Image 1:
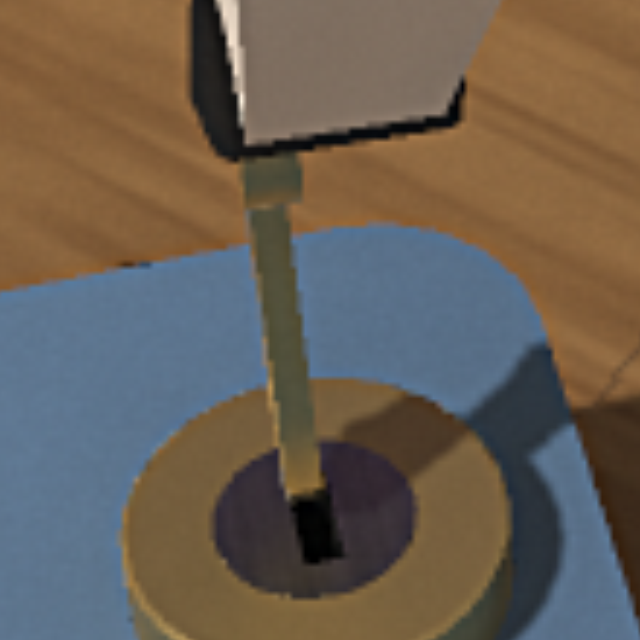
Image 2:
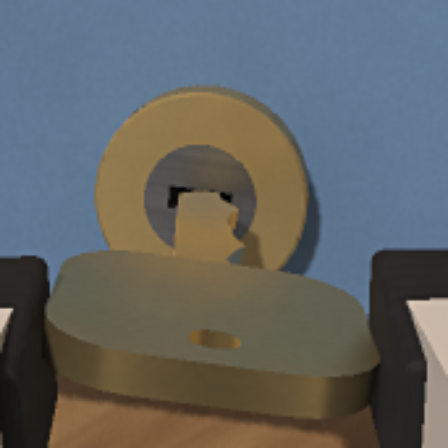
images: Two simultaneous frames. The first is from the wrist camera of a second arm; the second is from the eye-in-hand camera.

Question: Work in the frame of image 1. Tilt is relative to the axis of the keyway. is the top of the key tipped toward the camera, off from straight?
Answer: no

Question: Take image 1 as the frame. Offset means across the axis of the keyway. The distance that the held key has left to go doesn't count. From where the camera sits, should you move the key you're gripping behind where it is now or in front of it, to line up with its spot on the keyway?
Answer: In front

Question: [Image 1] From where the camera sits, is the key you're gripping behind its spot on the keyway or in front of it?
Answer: Behind

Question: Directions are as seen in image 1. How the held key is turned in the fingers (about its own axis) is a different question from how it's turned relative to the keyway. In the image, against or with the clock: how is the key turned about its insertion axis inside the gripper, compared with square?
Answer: with the clock

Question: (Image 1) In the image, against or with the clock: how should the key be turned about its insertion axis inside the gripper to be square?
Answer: against the clock
